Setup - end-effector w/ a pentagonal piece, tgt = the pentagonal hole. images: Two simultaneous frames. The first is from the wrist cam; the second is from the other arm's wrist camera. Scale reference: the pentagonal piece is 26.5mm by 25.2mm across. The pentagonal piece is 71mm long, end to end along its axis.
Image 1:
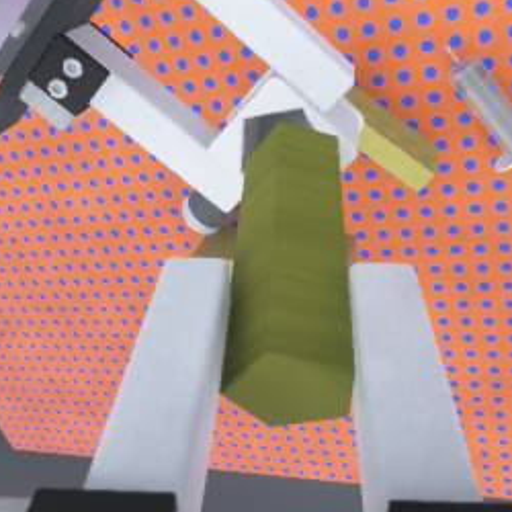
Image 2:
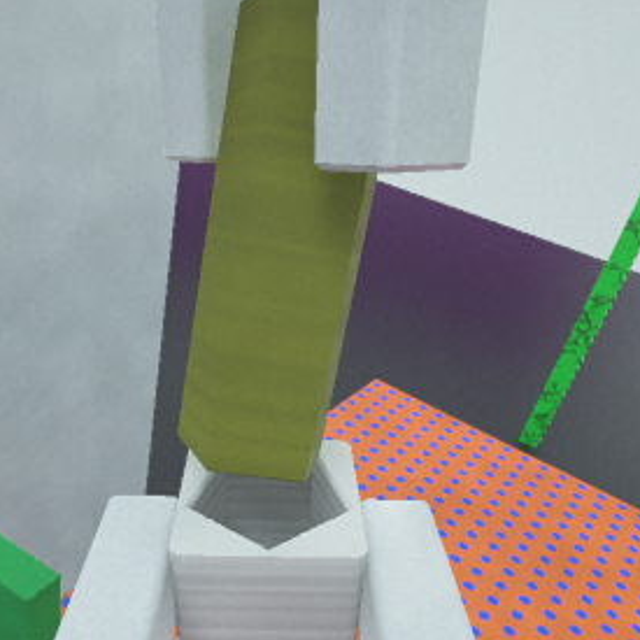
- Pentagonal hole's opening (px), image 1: (281, 152)
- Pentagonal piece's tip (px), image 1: (296, 158)
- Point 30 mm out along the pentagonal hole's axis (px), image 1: (263, 194)
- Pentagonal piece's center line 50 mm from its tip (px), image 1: (293, 304)
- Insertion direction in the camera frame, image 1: [0.14, -0.39, 0.91]
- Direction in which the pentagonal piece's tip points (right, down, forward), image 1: [0.02, -0.66, 0.75]
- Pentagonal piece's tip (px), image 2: (250, 455)
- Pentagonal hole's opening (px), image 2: (269, 490)
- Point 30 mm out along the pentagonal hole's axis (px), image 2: (272, 335)
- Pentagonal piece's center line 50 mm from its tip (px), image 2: (303, 157)
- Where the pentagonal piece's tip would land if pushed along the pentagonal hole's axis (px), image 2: (250, 478)
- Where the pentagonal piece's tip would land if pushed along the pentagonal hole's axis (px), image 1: (298, 152)

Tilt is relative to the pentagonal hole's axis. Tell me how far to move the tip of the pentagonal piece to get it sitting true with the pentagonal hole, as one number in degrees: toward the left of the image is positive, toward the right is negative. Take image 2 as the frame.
-9°

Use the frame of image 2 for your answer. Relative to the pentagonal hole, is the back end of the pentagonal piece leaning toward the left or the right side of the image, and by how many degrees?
Toward the right side, 9 degrees

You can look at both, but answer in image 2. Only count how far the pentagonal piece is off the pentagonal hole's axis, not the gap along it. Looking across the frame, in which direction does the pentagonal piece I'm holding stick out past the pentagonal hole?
To the left.

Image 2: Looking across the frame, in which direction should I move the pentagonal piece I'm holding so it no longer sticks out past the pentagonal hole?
To the right.

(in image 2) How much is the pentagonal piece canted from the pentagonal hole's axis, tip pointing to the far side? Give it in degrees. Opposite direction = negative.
-16

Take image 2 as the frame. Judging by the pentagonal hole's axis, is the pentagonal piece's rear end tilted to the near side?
No

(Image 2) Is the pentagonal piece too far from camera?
Yes

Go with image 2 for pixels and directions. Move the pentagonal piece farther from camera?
No

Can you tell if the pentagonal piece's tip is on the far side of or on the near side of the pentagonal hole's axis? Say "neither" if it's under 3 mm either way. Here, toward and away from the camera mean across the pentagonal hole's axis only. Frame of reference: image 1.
neither

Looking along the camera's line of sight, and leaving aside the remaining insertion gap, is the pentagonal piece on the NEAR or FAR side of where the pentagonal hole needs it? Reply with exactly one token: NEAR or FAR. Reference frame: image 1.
NEAR
